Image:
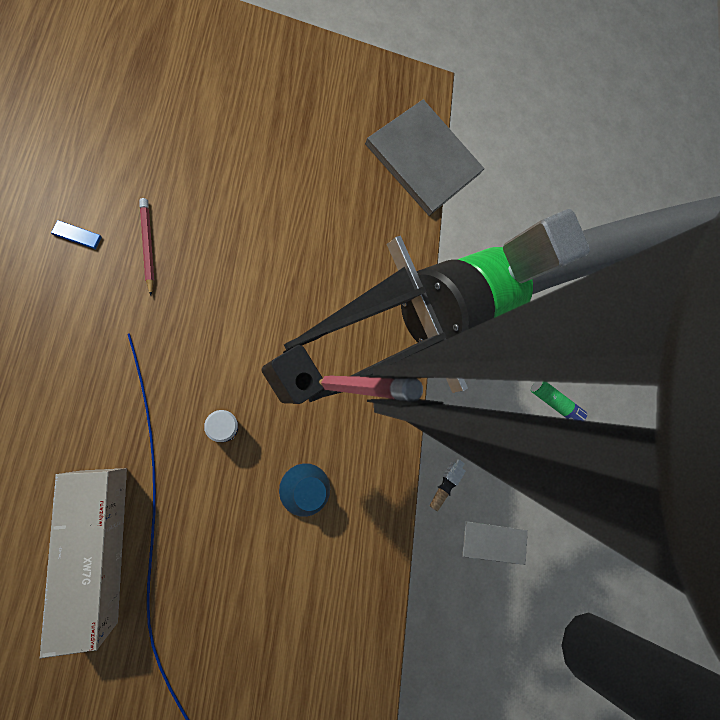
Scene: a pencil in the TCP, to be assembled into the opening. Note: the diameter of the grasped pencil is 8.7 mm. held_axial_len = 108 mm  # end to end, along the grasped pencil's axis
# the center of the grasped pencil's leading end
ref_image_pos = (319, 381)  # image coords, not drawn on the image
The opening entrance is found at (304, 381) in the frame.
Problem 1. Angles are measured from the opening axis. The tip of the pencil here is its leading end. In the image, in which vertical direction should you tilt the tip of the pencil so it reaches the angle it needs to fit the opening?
Down
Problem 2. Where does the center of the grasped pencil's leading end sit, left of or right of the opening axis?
right
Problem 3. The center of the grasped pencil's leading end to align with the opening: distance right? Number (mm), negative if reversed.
-7.0
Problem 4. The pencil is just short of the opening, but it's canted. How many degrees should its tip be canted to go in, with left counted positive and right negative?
-4°
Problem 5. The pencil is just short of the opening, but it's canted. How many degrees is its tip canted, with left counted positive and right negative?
+4°
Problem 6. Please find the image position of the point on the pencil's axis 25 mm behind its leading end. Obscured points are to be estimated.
(333, 383)
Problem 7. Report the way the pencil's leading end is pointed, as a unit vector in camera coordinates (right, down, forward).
[-0.40, 0.02, 0.92]
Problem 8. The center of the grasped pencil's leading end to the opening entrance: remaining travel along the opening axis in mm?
Hard to tell from nearly end-on: about 2 to 28 mm. A look from the side would help.
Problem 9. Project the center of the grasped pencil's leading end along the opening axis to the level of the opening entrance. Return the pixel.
(315, 382)
